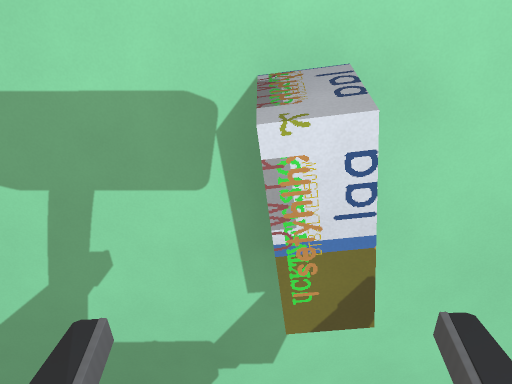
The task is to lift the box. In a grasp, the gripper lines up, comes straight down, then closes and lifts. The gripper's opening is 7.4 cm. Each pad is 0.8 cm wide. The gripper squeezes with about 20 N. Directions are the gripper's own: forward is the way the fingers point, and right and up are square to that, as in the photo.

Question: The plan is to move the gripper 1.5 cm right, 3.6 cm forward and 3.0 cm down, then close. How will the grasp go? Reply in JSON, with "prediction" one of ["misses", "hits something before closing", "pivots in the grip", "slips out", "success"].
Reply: {"prediction": "success"}
